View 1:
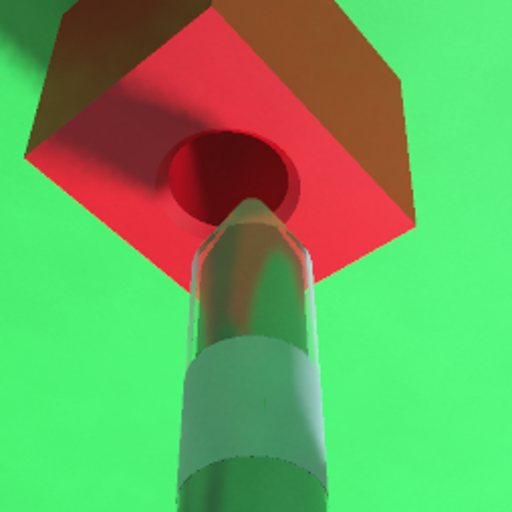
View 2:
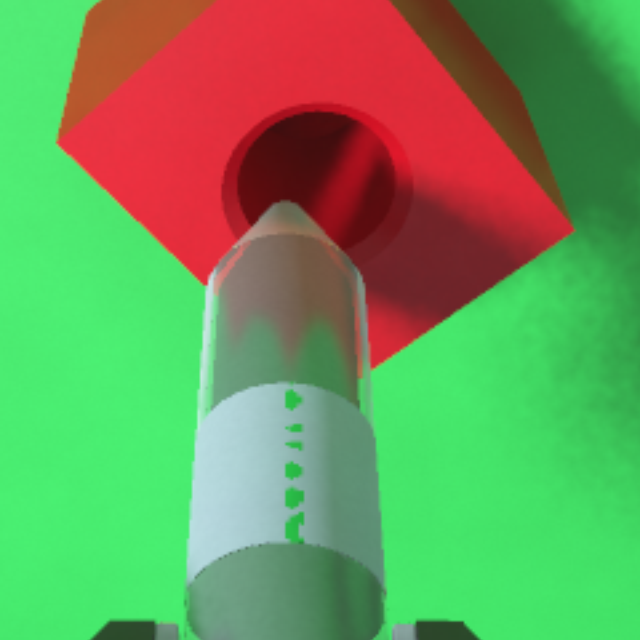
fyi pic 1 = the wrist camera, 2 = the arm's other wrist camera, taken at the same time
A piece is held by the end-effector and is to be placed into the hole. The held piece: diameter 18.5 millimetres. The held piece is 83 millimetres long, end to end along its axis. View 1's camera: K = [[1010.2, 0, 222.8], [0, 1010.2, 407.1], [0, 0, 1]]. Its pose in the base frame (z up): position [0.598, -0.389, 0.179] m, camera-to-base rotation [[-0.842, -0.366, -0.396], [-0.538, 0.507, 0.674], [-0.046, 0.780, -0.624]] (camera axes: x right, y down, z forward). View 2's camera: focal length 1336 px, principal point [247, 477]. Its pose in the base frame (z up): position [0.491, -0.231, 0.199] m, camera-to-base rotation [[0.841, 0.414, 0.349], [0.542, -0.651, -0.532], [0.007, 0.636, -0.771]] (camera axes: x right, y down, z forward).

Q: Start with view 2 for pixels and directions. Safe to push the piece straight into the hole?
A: No. Swing the piece's rear end 2 deg right and 6 deg closer to the camera, pivoting on its tip. Shift the piece 4.2 mm right. Then guide it straight in.
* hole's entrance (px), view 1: [227, 189]
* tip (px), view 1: [252, 210]
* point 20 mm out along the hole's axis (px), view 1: [222, 271]
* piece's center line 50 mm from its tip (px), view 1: [252, 431]
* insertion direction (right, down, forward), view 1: [0.05, -0.78, 0.62]
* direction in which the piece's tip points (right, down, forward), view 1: [0.02, -0.71, 0.70]
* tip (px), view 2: [285, 217]
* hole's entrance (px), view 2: [317, 193]
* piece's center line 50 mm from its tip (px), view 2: [285, 509]
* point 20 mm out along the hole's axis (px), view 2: [325, 275]
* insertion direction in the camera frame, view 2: [-0.01, -0.64, 0.77]
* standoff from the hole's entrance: 5.5 mm
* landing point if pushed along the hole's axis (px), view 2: [284, 195]
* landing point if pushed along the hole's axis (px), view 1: [252, 188]
